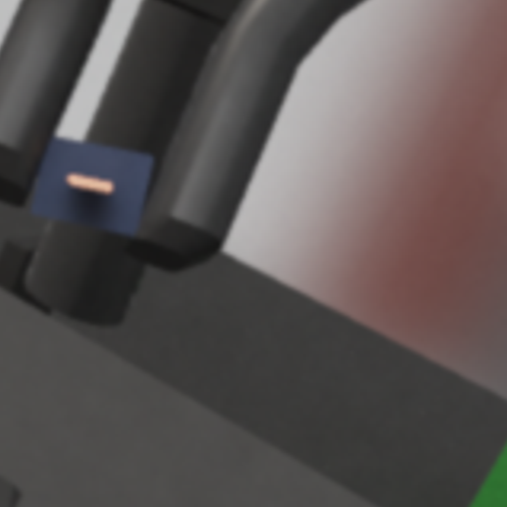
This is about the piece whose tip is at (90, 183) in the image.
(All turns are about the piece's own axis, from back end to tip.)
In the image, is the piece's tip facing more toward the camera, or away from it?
toward
